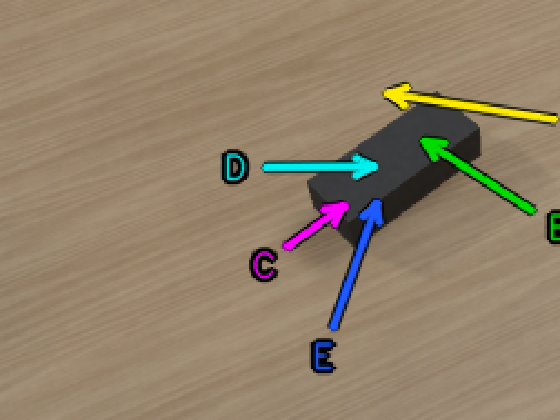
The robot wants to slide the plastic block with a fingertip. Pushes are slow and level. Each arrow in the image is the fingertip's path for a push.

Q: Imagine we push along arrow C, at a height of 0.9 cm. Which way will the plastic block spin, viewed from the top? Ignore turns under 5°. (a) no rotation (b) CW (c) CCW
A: a
